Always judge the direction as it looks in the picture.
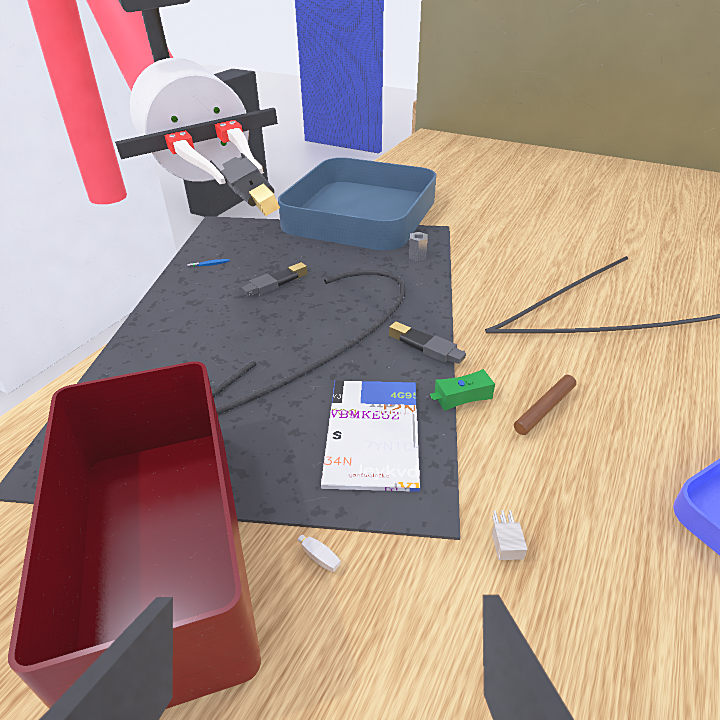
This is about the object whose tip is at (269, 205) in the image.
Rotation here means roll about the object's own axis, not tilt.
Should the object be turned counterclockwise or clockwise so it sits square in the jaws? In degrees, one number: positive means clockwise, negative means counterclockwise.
15
